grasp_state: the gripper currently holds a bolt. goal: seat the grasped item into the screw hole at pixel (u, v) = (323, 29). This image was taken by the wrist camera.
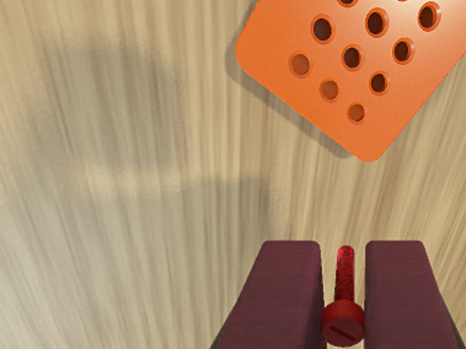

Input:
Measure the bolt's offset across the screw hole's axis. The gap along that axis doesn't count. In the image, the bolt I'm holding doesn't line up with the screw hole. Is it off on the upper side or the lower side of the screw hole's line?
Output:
lower

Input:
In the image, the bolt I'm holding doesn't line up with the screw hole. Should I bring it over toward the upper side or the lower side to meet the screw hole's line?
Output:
upper

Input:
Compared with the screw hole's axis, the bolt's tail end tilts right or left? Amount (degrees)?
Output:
left, 10°

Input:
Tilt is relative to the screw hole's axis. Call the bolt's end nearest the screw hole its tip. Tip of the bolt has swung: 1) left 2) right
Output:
2

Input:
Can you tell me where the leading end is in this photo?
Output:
(346, 251)

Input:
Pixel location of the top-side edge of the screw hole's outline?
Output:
(322, 17)

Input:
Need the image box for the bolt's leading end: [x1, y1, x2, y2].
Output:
[337, 244, 354, 259]

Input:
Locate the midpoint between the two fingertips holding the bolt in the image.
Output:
(344, 298)

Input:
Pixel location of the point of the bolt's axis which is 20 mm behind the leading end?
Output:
(343, 315)

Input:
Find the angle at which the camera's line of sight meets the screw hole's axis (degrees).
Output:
6°

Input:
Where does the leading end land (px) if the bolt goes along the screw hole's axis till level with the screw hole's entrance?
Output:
(323, 172)

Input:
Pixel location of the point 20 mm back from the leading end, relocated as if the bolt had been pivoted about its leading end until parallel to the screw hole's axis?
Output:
(364, 314)
